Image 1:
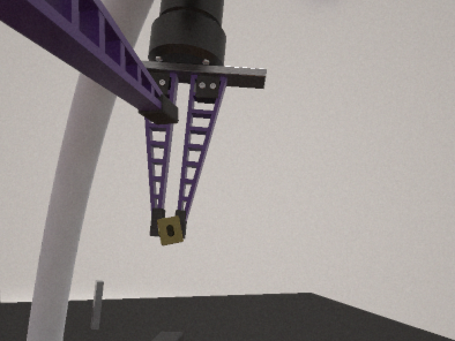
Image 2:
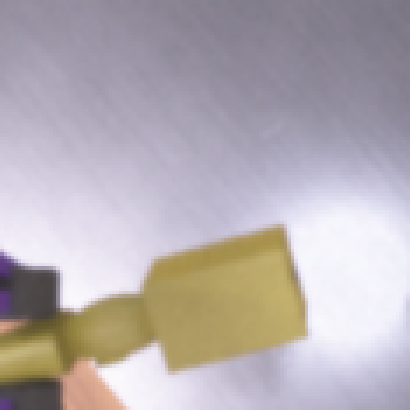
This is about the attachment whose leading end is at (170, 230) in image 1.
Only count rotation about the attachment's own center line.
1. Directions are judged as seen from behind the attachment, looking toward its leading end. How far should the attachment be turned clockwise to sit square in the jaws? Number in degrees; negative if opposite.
-17
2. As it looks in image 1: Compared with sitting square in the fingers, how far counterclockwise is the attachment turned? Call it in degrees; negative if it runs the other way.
17
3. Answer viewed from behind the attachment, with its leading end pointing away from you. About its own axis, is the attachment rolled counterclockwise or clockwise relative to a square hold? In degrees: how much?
Clockwise, 17°
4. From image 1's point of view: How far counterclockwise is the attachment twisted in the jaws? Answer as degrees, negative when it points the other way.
17
